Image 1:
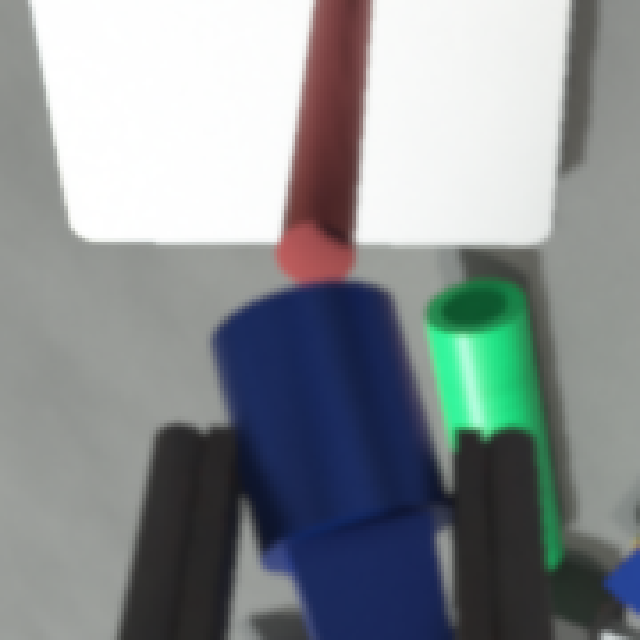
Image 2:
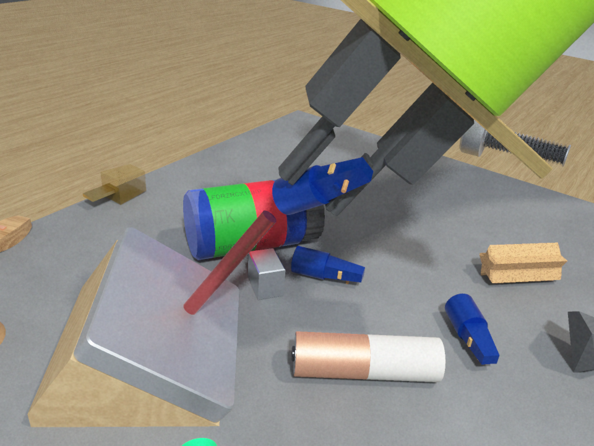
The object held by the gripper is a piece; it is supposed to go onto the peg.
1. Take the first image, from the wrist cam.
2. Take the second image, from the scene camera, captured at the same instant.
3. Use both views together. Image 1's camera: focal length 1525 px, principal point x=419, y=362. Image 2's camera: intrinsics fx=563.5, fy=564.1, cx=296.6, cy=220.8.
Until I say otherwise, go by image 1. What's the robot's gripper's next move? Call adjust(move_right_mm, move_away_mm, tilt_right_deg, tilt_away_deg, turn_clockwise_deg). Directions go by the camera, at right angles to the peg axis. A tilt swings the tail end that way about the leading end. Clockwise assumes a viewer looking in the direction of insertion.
adjust(0.5, 1.2, -19, -25, 0)
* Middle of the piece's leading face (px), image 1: x=302, y=322
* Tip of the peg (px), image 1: x=315, y=255
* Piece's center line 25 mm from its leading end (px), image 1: x=373, y=601
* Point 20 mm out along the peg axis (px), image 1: x=299, y=404
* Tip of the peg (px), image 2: x=269, y=216
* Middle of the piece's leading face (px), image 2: x=284, y=196
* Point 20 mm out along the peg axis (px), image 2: x=298, y=183
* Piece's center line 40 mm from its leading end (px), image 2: x=362, y=170
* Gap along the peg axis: 1.11 cm
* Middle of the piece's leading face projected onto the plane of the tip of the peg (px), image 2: x=268, y=214
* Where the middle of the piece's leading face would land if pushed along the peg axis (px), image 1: x=311, y=244
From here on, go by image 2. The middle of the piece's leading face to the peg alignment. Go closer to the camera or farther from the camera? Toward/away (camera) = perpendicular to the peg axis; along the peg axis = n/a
Closer
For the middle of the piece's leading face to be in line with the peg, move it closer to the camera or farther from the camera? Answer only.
Closer
